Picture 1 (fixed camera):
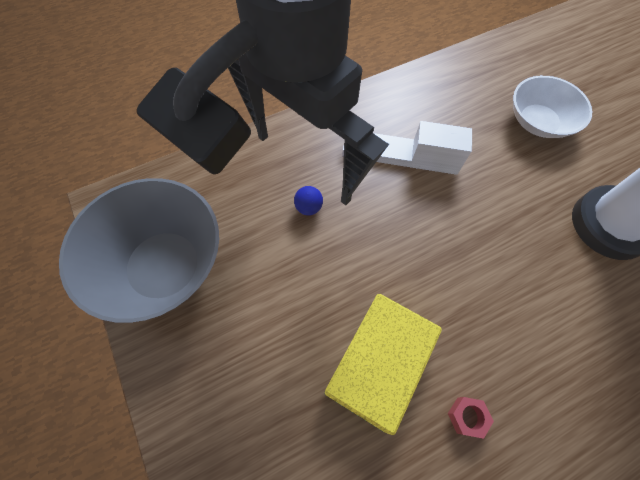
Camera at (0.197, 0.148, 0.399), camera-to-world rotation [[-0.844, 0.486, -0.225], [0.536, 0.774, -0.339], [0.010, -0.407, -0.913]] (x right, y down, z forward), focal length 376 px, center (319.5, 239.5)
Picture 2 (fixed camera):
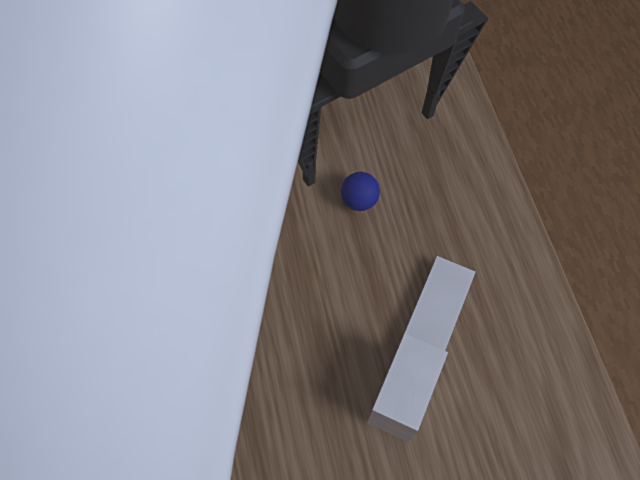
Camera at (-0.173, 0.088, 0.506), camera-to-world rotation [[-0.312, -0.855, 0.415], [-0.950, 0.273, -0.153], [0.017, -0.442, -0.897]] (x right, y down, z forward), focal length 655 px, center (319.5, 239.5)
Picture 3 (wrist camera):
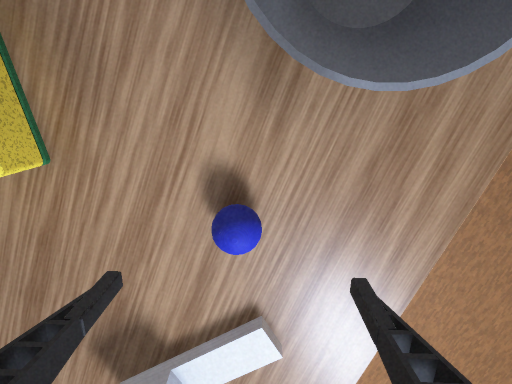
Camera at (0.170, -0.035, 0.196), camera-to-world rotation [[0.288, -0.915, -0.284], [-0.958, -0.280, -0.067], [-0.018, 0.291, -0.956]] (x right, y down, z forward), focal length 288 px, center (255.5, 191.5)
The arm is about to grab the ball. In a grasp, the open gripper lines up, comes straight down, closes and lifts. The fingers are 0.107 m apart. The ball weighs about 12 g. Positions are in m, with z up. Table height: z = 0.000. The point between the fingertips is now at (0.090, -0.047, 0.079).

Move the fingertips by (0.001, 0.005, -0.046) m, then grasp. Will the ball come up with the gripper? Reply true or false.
false
